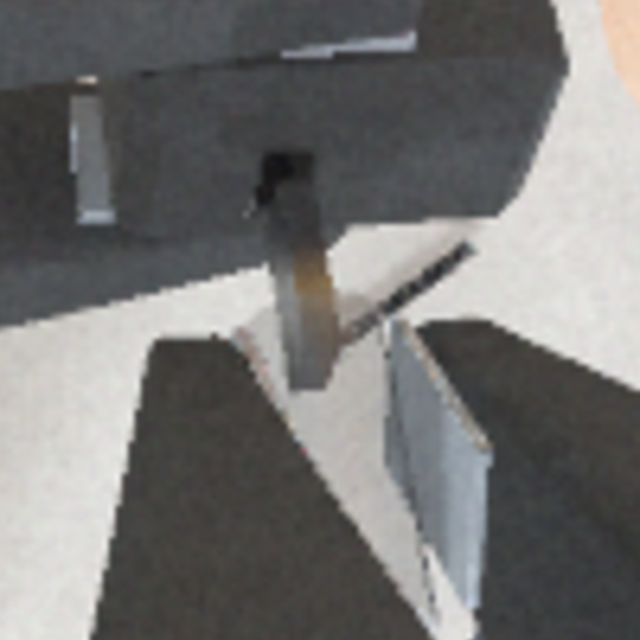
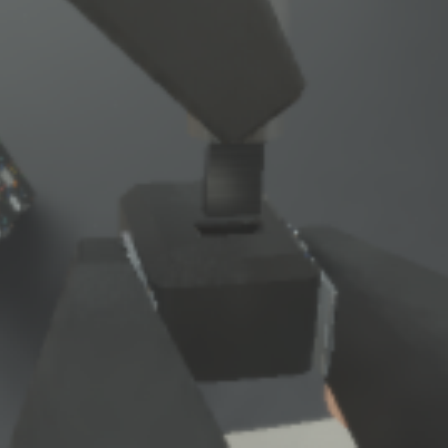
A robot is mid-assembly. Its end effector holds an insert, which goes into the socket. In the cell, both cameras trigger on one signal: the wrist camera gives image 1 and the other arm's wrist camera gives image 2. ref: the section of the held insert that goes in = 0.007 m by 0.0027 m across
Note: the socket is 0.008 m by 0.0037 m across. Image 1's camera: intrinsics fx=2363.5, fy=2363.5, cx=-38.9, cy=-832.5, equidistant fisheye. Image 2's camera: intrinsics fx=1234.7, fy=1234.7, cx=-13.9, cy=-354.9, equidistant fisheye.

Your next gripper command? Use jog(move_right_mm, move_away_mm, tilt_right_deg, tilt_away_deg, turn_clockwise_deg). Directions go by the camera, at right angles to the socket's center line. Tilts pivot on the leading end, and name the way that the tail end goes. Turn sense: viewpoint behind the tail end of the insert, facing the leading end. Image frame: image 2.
jog(0.1, 0.0, 0, 0, 0)
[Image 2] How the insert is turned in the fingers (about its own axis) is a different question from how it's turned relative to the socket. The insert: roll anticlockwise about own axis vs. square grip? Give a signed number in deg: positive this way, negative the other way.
0
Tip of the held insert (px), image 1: [288, 205]
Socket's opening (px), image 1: [284, 183]
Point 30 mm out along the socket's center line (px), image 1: [342, 539]
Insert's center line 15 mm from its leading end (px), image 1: [317, 378]
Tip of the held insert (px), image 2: [230, 213]
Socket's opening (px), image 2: [230, 227]
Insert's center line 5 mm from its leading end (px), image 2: [232, 176]
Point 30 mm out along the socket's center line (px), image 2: [242, 1]
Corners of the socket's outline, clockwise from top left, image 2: [196, 224], [257, 220], [264, 231], [202, 234]
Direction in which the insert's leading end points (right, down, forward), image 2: [-0.02, 1.00, -0.08]
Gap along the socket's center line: 2.1 mm
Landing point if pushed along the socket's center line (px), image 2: [229, 227]
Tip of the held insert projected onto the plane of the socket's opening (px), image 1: [284, 182]
